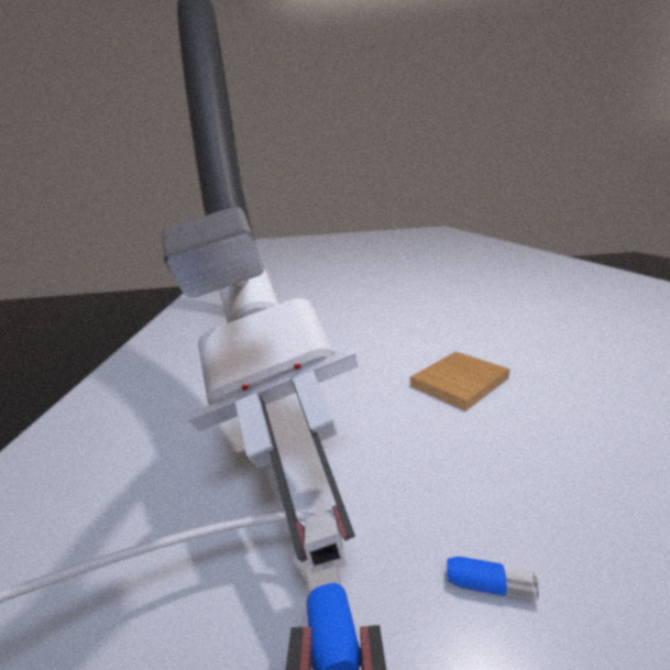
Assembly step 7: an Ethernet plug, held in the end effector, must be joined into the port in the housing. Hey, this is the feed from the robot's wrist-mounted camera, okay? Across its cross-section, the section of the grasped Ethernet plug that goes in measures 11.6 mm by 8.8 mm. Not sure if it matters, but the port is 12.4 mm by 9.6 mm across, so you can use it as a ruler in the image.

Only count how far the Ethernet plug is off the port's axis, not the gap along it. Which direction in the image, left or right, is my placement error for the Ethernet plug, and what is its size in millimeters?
Left, 2 mm
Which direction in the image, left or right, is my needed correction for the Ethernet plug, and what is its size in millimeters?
Right, 2 mm
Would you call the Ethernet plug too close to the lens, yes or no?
Yes
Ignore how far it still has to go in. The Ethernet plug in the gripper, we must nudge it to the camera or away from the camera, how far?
Away from the camera, 7 mm.
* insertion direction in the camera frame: [-0.08, 0.01, 1.00]
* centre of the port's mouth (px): (325, 555)
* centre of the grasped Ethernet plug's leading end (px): (322, 572)
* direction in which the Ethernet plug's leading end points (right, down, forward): [-0.16, 0.03, 0.99]
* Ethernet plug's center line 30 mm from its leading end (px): (332, 636)
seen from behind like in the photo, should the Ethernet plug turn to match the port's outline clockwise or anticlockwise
anticlockwise
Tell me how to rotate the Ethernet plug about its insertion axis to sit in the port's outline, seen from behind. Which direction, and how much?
Counterclockwise, 7 degrees
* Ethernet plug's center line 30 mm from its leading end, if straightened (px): (325, 639)
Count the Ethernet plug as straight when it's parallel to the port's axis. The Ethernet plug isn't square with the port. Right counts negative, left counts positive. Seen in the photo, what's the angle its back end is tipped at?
-5°
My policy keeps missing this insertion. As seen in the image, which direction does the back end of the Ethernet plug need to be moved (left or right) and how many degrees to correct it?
Left, 5 degrees
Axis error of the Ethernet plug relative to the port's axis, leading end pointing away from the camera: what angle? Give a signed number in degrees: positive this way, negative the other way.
+1
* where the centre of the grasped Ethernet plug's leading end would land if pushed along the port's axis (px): (320, 538)
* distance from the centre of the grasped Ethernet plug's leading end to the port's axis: 8 mm
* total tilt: 5°
